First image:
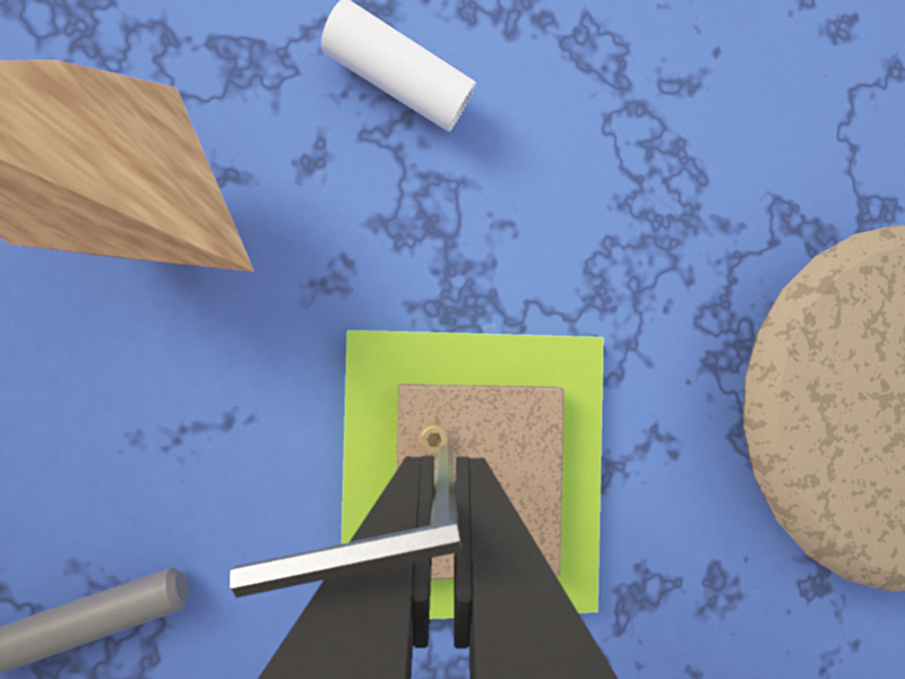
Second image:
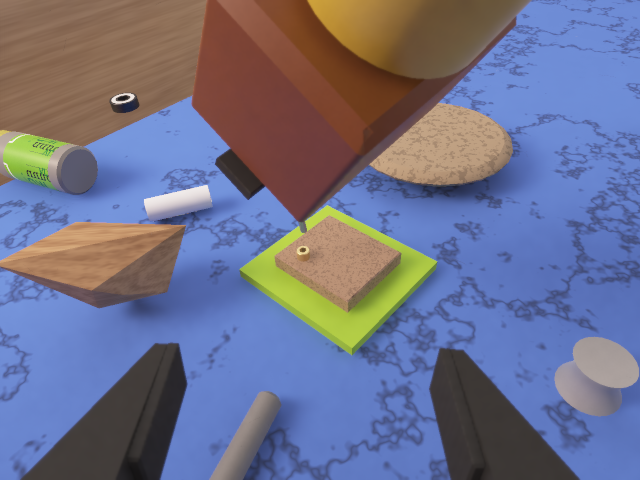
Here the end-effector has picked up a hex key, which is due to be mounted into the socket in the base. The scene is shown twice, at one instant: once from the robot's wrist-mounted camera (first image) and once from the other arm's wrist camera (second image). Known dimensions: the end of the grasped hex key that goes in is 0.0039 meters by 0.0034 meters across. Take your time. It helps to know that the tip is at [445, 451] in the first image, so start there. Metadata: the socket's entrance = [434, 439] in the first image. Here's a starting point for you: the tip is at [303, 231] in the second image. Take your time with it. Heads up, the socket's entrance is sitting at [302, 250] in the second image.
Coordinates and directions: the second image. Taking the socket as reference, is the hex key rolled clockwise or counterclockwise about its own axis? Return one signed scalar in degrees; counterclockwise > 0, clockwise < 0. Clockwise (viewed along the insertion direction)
12
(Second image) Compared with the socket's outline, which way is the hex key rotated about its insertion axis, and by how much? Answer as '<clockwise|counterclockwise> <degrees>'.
counterclockwise 12
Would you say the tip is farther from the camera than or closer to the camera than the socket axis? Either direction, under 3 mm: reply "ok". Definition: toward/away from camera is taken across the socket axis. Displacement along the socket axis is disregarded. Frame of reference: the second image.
ok
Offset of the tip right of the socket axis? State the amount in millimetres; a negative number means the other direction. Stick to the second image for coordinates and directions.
1.5
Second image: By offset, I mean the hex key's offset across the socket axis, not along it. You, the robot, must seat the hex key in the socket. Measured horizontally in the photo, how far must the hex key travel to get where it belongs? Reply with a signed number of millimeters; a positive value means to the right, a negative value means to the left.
-1.5 mm
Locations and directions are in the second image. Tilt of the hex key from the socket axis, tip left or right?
right
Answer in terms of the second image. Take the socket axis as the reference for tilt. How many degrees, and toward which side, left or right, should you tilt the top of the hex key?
7 degrees, right
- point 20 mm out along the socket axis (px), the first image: [442, 453]
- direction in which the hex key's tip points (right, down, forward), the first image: [-0.01, 0.05, 1.00]
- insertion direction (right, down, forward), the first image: [-0.13, 0.01, 0.99]
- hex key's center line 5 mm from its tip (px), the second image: [302, 224]
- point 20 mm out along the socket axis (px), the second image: [300, 223]
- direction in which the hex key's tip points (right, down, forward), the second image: [0.16, 0.67, 0.72]
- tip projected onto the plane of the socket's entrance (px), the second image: [305, 249]
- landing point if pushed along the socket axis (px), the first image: [439, 441]
